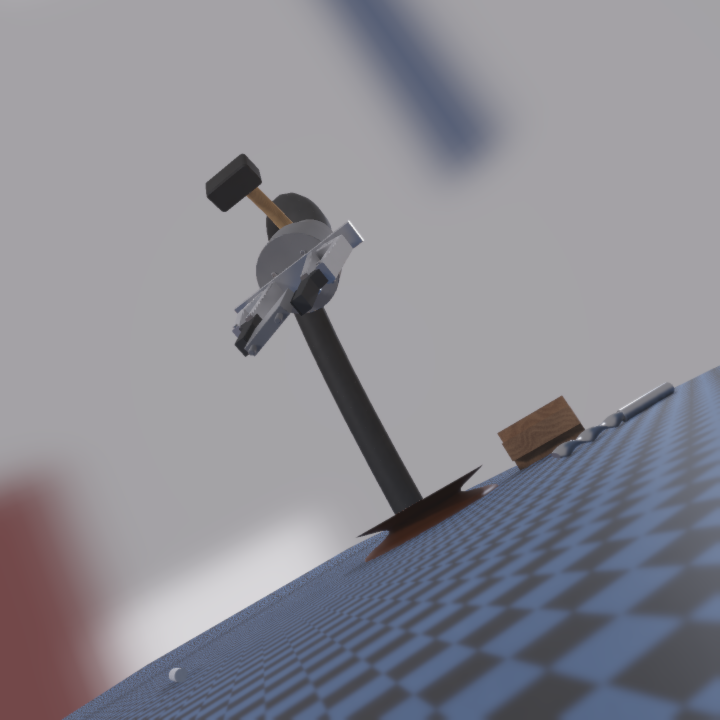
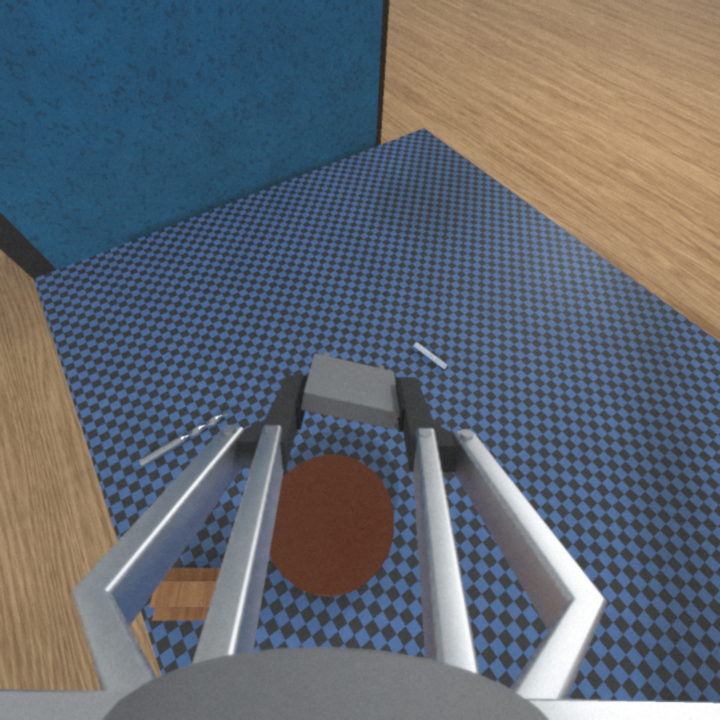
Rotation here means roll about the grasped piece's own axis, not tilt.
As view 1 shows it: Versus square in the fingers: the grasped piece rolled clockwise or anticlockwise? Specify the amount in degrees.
13 deg anticlockwise
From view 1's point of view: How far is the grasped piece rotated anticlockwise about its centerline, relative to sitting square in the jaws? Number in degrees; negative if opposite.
+13
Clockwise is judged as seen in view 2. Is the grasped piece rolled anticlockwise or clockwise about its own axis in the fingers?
clockwise
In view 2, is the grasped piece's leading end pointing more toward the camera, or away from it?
away
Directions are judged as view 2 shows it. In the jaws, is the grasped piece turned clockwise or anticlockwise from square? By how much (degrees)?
13 deg clockwise
